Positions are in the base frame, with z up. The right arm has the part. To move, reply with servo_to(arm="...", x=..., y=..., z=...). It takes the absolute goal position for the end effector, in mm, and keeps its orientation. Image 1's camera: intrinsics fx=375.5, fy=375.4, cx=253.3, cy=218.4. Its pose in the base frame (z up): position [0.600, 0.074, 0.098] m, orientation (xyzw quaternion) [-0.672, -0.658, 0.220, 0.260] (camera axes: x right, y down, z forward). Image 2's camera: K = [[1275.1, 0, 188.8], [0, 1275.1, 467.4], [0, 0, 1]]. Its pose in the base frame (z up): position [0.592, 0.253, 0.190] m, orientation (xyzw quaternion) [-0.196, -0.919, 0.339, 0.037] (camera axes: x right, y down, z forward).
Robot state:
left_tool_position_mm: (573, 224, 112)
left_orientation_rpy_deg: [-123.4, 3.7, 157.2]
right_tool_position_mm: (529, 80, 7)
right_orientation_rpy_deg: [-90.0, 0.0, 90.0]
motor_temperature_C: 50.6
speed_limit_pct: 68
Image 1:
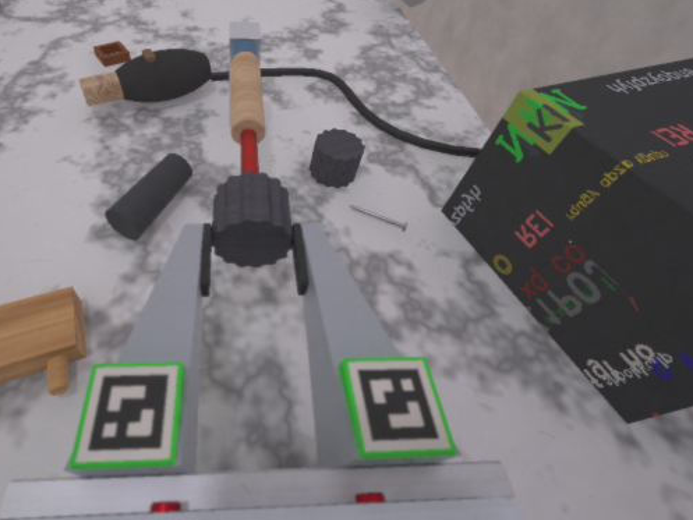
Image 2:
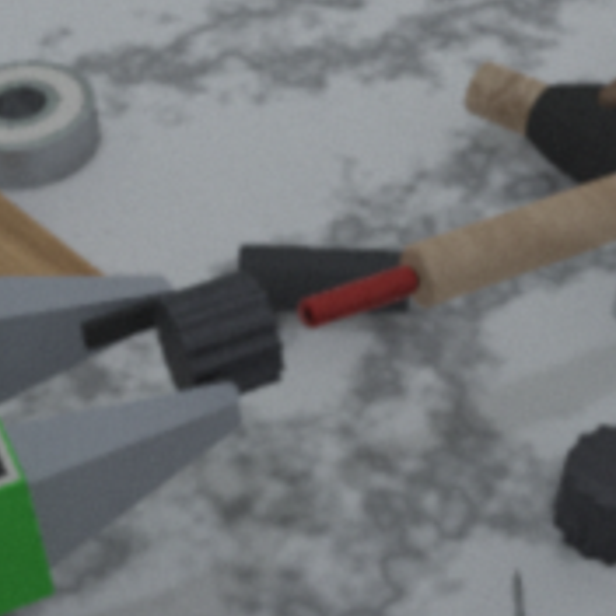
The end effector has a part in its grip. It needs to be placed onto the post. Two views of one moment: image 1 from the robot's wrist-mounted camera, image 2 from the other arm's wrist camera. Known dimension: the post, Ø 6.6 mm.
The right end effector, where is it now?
(529, 80, 7)

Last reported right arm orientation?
[-90.0, 0.0, 90.0]
